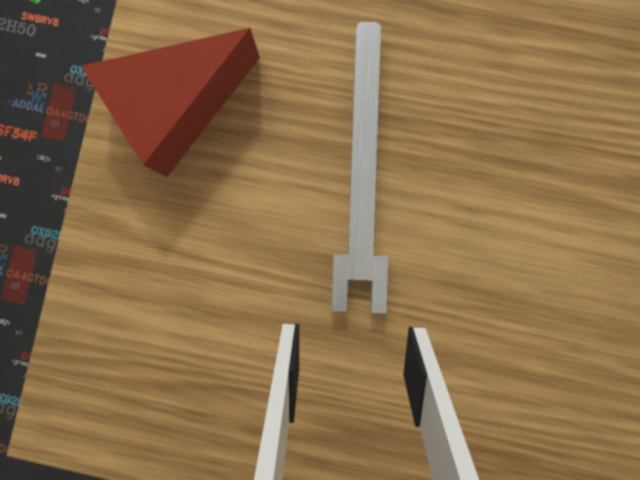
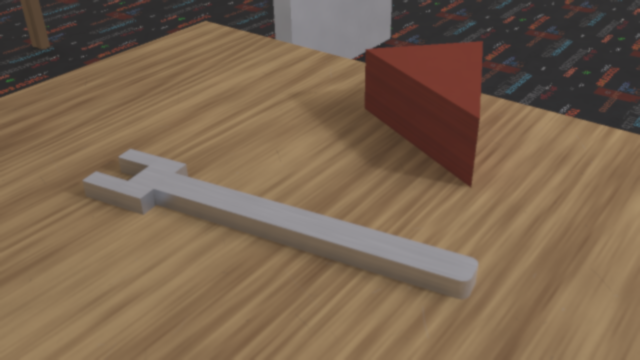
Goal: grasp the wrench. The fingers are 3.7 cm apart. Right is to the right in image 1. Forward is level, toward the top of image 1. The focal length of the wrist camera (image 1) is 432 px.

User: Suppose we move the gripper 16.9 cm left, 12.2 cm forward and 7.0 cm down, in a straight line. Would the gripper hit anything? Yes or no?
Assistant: No

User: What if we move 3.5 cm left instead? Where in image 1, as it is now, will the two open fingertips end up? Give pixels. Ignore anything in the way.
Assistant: (200, 347) and (305, 350)

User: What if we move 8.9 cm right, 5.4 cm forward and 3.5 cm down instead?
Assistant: (510, 204) and (596, 207)

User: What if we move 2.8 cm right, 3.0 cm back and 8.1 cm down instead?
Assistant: (360, 373) and (430, 375)

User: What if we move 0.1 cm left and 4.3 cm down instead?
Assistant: (304, 328) and (386, 330)

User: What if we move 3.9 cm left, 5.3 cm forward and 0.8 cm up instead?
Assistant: (183, 192) and (293, 195)

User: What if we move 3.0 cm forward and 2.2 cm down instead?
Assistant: (302, 260) and (394, 263)

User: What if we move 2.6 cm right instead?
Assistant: (372, 347) and (479, 351)

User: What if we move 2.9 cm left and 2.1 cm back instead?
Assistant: (215, 409) and (321, 412)
